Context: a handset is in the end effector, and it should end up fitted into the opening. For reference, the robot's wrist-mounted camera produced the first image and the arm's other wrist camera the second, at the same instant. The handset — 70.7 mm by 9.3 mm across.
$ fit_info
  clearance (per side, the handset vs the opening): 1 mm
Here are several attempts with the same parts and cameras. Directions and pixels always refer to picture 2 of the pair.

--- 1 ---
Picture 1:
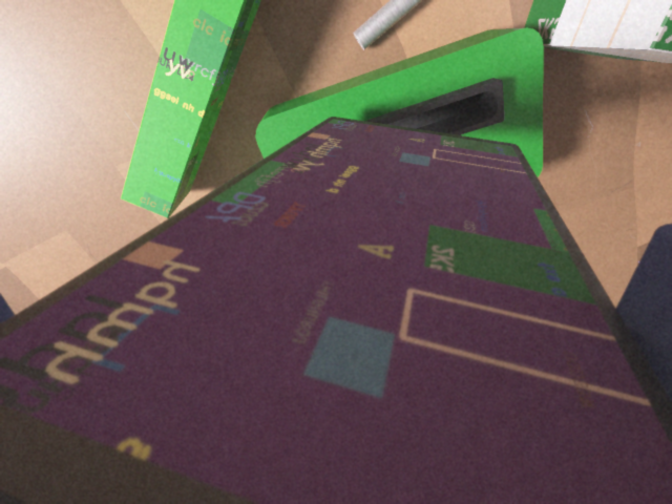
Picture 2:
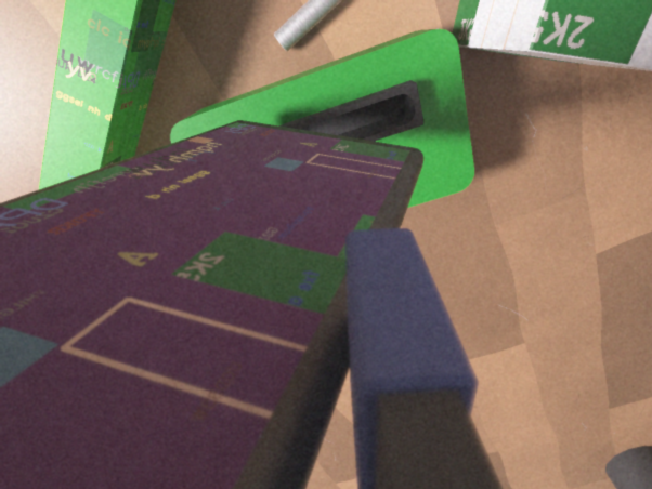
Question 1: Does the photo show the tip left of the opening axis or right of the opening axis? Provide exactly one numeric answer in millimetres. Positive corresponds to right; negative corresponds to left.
-0.1

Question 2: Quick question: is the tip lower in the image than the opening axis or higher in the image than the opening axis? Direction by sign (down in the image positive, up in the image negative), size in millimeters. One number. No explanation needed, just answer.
-0.3

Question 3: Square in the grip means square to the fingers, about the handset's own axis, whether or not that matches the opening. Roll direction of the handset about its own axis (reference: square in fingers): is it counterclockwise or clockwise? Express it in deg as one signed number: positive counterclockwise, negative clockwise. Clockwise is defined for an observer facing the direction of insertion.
-7

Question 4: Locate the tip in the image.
(323, 146)

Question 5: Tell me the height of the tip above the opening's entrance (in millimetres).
16.3 mm

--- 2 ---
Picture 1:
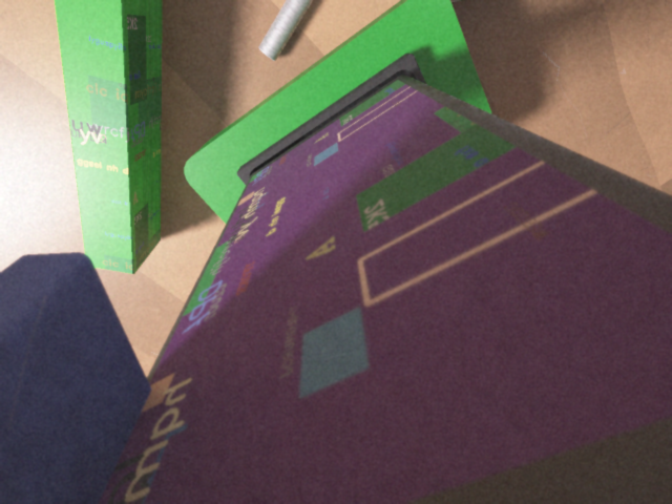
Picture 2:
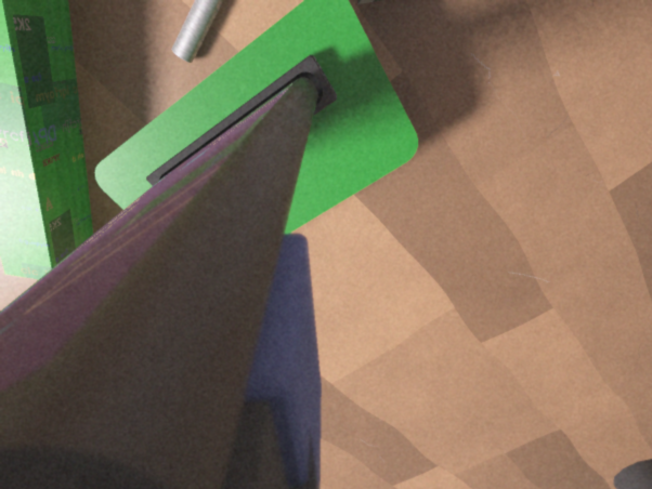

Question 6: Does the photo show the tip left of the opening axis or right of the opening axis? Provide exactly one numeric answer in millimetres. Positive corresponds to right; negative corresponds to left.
-0.7

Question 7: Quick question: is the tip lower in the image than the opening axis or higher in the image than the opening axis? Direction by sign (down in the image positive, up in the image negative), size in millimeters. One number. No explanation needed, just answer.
+0.5

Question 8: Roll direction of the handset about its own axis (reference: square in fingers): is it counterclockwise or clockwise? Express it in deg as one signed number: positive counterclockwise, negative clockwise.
+31

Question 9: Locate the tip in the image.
(234, 143)

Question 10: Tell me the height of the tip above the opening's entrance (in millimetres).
1.9 mm

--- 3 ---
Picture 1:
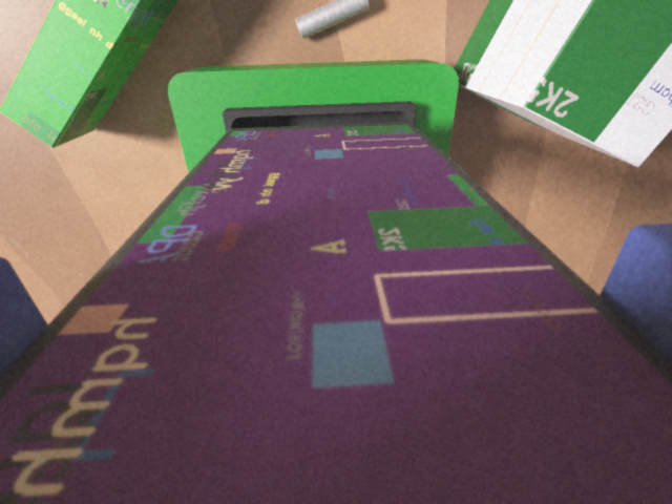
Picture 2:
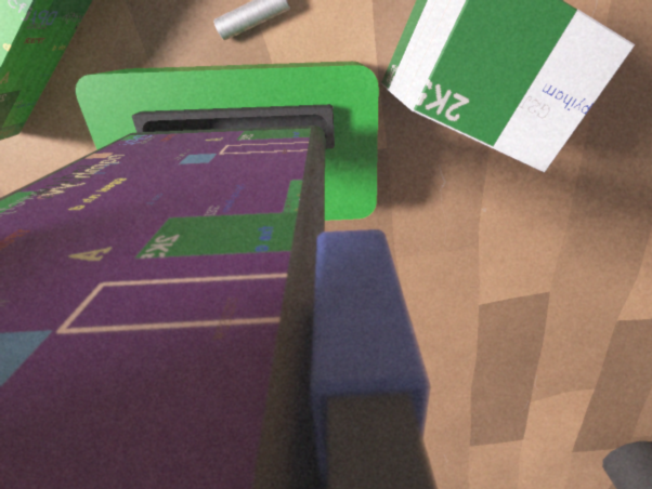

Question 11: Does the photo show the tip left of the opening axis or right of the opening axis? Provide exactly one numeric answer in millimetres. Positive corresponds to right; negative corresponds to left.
0.0

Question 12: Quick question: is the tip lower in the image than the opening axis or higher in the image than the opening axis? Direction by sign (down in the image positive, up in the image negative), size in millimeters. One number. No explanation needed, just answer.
0.0

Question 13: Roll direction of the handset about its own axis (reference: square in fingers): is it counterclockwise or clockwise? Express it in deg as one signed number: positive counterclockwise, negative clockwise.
0

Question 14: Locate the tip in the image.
(227, 142)

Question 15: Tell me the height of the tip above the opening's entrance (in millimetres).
15.7 mm

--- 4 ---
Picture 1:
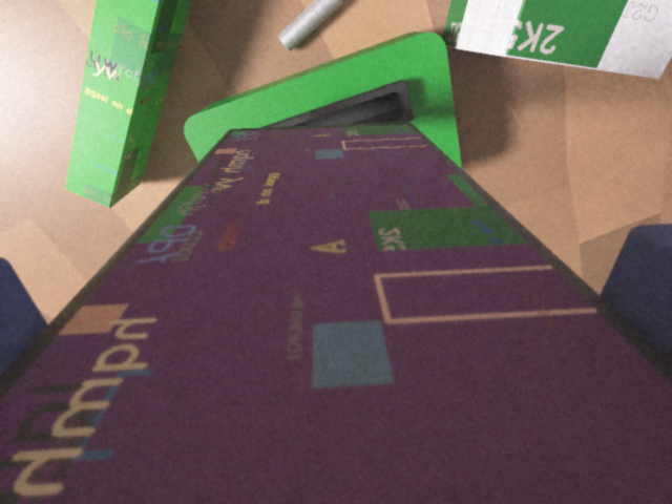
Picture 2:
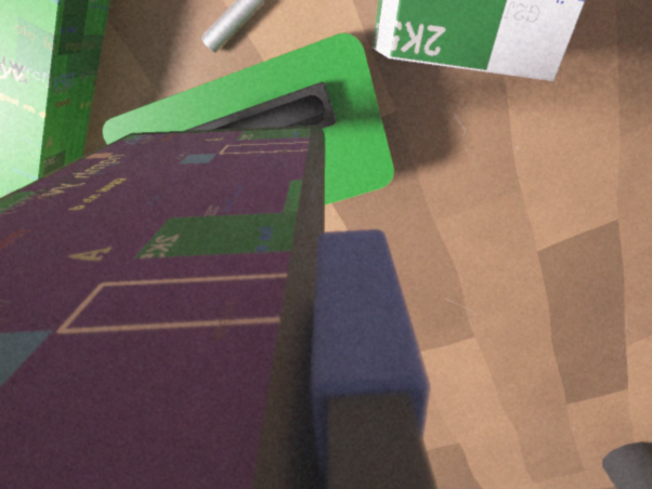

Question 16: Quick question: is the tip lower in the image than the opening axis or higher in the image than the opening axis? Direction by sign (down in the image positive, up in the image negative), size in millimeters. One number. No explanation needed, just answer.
-2.7

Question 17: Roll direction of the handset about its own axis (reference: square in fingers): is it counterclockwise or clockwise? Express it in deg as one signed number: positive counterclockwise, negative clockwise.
0

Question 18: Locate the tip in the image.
(227, 142)

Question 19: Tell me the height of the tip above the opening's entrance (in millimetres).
22.7 mm
